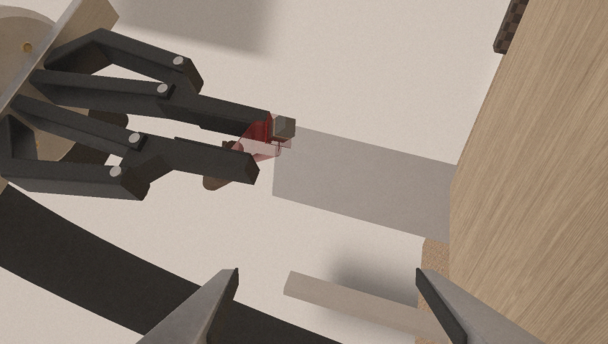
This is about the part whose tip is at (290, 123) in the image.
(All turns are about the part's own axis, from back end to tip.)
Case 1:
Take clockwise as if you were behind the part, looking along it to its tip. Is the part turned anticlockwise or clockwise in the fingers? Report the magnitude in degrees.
19° clockwise

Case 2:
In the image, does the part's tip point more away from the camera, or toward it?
Toward
